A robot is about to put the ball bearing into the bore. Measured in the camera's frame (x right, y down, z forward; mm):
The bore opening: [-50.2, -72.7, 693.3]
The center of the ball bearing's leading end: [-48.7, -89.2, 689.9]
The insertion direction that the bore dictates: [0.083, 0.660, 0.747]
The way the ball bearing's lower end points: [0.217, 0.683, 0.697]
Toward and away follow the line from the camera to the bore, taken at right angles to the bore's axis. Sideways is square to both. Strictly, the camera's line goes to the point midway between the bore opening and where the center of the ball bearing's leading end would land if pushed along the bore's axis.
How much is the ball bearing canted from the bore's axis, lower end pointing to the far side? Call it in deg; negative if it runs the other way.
-4
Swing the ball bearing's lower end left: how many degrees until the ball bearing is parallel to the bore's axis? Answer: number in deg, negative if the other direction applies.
7
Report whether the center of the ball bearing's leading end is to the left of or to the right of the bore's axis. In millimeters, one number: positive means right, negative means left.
4
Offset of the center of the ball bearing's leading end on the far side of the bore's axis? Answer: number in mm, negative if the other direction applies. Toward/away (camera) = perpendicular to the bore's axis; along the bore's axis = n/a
10
